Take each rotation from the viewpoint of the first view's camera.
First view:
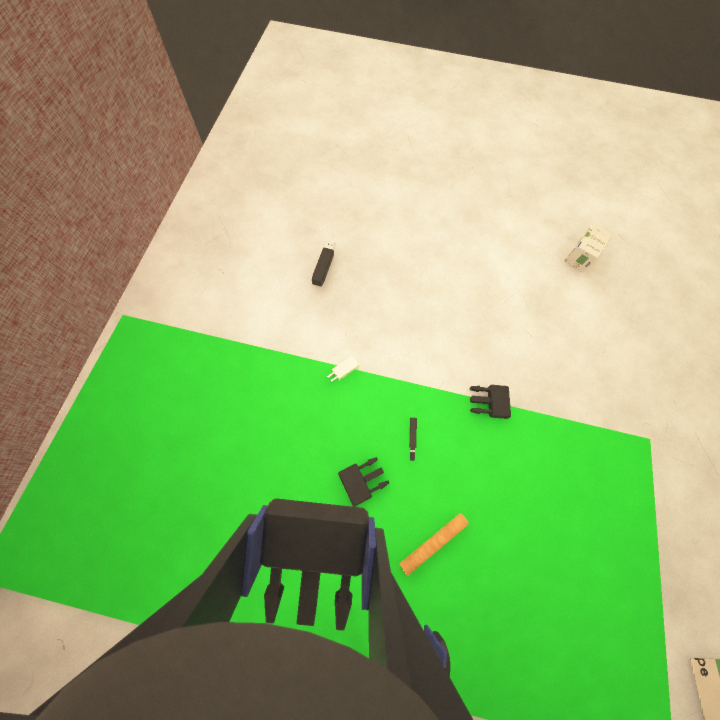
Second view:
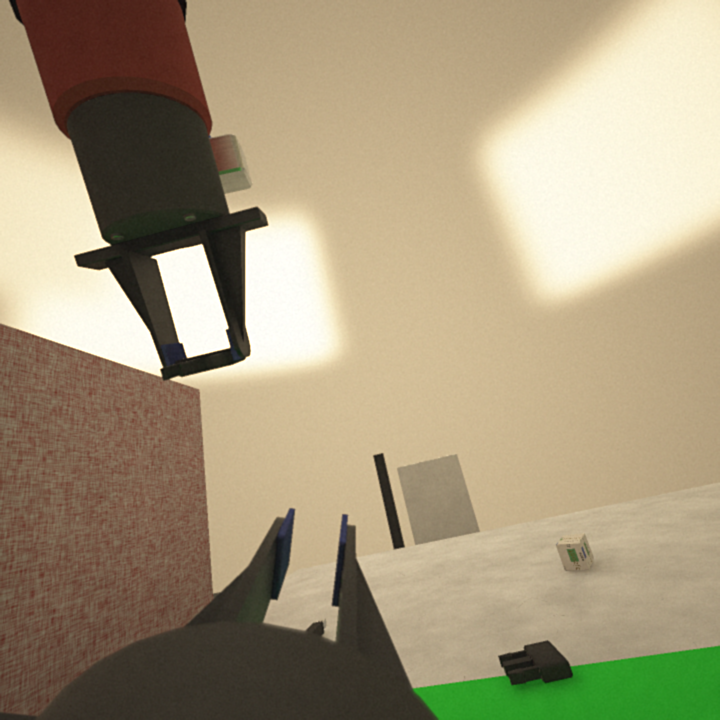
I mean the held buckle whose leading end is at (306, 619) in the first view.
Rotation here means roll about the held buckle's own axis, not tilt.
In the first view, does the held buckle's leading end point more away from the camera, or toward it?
Away

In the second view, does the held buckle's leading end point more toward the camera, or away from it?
Toward
